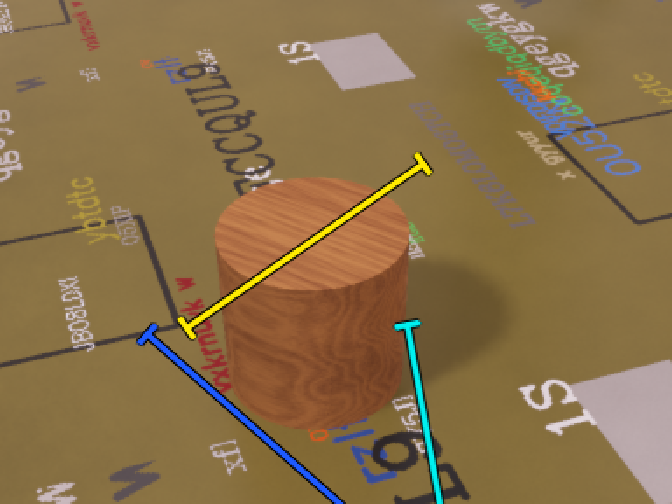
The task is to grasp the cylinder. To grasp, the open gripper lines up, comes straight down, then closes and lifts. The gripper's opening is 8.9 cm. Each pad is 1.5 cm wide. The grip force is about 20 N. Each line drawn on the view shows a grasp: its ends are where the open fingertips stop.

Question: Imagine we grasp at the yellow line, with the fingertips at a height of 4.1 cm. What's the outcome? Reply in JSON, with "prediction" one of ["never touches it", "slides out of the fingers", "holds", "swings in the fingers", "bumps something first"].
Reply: {"prediction": "holds"}
